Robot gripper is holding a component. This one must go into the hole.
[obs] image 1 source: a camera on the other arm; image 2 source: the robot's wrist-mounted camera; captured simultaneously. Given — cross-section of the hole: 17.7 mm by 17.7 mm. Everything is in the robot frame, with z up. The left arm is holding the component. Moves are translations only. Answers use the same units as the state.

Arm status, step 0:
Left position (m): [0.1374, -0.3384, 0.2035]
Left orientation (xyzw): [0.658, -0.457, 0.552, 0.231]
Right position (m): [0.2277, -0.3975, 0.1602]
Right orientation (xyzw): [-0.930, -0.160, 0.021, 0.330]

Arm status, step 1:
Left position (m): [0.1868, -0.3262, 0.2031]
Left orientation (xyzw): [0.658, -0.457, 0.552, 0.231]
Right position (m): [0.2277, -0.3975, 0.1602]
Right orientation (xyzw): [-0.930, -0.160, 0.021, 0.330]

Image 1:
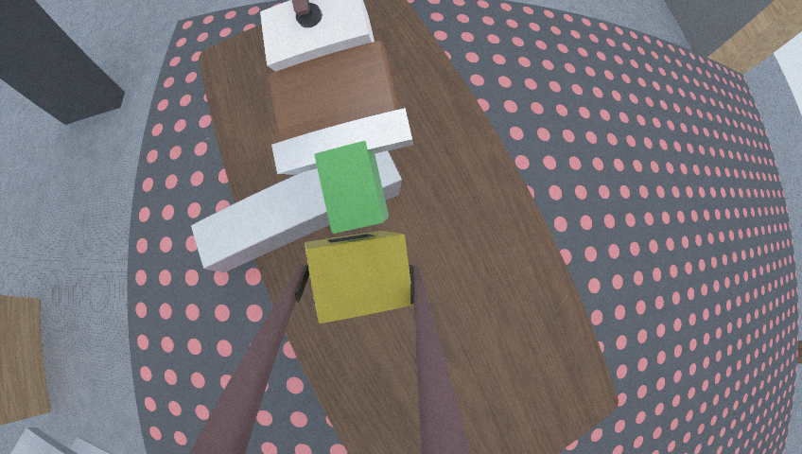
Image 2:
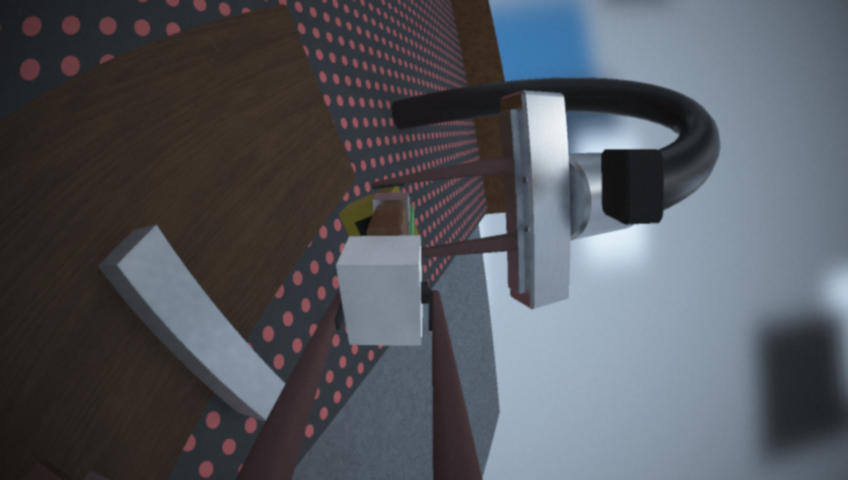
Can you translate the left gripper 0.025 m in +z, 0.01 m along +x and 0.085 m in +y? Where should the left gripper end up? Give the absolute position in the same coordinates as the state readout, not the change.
[0.1968, -0.2412, 0.2281]
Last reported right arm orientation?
[-0.930, -0.160, 0.021, 0.330]
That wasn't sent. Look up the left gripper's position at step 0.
[0.1374, -0.3384, 0.2035]
